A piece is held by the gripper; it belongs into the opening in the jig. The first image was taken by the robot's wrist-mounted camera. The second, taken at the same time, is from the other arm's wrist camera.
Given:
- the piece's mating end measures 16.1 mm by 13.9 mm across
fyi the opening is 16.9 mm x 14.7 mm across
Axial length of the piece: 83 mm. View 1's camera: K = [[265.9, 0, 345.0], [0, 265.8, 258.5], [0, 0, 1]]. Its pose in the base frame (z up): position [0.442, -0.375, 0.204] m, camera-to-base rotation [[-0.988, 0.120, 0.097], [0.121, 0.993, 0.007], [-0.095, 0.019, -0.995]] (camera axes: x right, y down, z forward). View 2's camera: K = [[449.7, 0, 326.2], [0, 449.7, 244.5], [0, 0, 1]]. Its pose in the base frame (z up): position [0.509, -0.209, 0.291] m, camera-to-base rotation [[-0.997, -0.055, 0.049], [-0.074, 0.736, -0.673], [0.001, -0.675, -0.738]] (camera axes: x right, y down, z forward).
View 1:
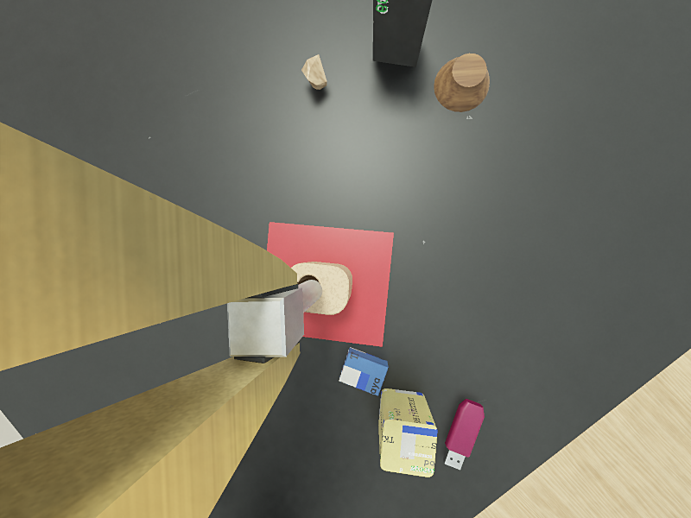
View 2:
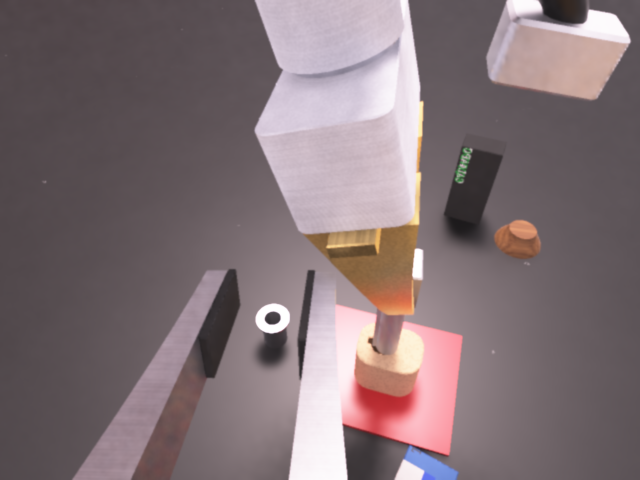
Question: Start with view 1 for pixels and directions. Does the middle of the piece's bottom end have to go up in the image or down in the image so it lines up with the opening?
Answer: Up
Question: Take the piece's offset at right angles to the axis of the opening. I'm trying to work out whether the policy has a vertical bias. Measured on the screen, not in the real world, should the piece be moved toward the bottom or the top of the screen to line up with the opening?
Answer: Top
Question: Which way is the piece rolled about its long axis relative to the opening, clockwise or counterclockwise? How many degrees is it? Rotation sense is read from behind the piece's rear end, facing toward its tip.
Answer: 7° counterclockwise
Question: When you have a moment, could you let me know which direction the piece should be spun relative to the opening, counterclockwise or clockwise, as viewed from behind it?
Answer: Clockwise
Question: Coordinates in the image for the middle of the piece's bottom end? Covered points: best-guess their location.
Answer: (311, 290)
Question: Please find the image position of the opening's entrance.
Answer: (308, 286)
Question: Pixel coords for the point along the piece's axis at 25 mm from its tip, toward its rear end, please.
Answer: (301, 297)
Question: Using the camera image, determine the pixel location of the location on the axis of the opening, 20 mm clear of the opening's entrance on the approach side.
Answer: (300, 290)
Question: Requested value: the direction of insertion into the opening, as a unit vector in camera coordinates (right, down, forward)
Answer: [0.09, -0.02, 1.00]
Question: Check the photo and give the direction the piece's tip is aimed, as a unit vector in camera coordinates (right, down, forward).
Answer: [0.10, -0.03, 0.99]
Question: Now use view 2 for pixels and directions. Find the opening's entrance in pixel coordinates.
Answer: (382, 343)
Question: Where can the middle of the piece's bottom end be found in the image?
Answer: (386, 345)
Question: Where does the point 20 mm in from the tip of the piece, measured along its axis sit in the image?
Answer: (390, 328)
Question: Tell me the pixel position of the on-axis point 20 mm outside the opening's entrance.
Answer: (385, 326)
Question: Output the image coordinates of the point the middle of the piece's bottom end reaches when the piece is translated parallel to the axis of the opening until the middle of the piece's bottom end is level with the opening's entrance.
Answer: (386, 347)
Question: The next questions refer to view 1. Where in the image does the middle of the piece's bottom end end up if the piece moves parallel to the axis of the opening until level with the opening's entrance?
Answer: (312, 290)
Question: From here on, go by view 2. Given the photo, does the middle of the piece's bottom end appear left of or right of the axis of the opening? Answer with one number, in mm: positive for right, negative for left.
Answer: 3
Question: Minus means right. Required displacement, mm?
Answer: 3 mm
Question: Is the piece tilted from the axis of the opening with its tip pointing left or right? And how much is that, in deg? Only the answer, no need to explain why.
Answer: 0°
